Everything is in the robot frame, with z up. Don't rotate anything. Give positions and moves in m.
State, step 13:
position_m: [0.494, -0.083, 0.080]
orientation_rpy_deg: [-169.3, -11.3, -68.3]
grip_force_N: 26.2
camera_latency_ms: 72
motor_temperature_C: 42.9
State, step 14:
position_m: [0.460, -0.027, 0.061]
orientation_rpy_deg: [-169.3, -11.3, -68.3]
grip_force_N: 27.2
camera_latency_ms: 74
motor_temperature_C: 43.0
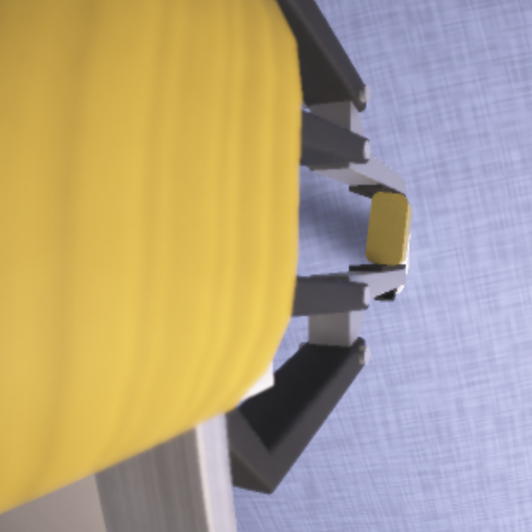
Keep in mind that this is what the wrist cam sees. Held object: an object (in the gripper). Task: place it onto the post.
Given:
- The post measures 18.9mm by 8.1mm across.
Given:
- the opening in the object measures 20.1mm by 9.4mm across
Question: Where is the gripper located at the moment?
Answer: [0.460, -0.027, 0.061]
